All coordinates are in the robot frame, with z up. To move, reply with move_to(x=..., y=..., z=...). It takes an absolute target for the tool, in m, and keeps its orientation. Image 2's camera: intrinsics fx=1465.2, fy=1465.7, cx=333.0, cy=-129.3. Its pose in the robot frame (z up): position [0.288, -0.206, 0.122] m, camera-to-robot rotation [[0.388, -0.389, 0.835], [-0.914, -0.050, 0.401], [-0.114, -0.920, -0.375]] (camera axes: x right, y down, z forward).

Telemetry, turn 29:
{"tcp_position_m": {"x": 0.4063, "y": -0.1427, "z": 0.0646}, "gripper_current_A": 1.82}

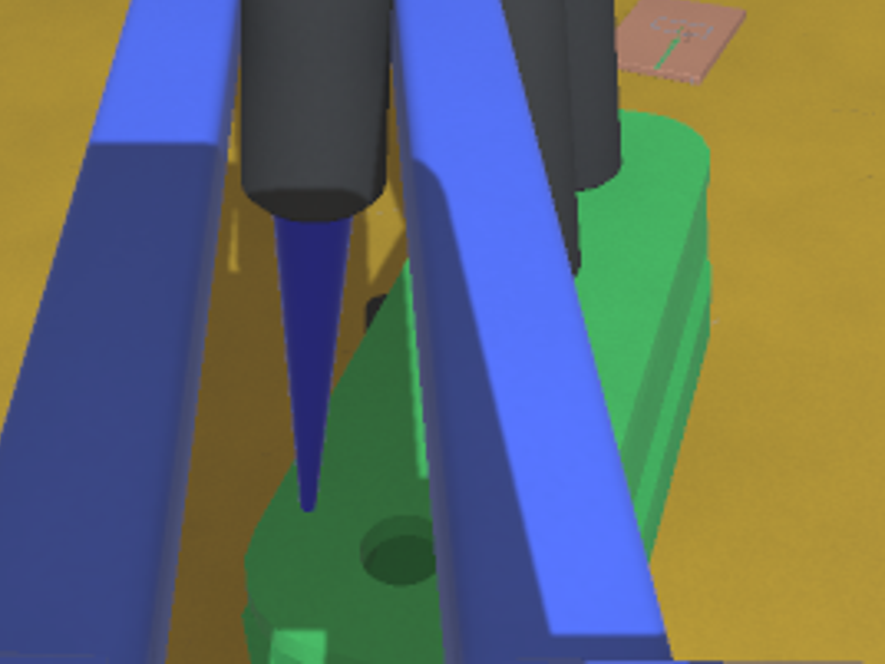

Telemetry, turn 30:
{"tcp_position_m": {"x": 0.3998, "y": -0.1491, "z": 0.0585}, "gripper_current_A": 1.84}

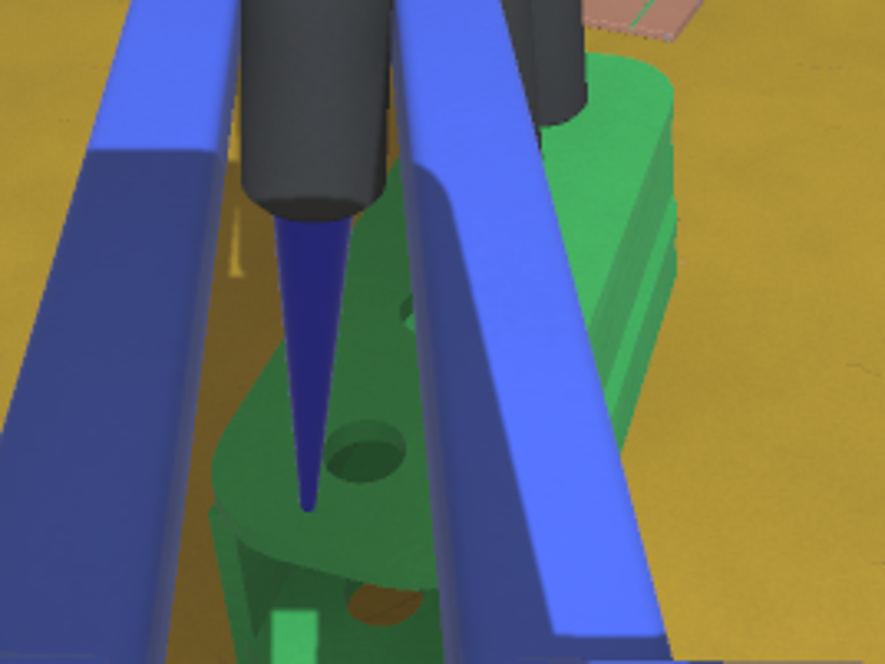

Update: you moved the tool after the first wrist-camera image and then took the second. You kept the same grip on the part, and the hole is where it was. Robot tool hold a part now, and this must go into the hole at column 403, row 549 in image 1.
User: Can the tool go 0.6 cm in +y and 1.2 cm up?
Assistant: move_to(x=0.3998, y=-0.1431, z=0.0705)

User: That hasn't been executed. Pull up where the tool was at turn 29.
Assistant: {"x": 0.4063, "y": -0.1427, "z": 0.0646}

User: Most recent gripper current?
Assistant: 1.84 A
